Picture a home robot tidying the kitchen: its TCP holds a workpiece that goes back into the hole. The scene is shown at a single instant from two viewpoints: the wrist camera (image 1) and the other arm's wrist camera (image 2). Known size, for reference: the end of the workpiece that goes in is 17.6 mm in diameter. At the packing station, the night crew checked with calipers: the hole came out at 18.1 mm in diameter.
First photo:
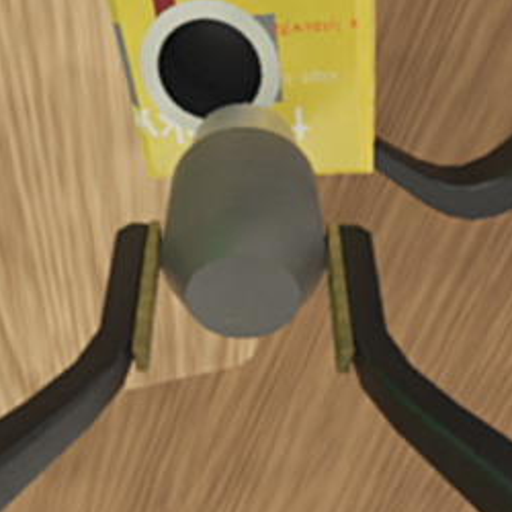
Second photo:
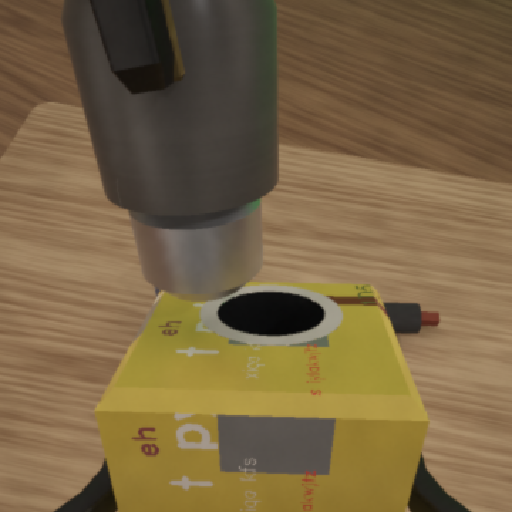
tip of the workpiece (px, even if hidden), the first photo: (244, 144)
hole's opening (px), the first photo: (209, 71)
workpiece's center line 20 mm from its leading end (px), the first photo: (243, 215)
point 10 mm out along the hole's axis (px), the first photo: (197, 98)
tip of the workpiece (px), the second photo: (205, 279)
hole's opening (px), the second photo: (271, 311)
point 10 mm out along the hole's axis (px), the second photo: (272, 251)
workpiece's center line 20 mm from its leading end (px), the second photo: (185, 127)
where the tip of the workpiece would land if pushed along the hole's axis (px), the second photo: (208, 325)
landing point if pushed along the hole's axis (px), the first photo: (250, 123)
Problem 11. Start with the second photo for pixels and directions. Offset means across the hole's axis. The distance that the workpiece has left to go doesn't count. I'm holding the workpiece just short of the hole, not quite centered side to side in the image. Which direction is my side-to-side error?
Leftward.
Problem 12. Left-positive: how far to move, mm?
-10 mm
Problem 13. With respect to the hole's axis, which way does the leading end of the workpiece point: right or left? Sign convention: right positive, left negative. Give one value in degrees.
3
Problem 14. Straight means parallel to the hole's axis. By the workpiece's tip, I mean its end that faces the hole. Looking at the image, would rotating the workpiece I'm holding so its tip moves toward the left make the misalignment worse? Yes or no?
No
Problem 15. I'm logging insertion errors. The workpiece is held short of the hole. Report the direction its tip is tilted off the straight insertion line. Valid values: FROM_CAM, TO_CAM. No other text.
FROM_CAM
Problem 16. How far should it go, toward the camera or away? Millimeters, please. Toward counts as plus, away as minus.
-5 mm
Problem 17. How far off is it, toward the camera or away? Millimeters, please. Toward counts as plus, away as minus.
+5 mm
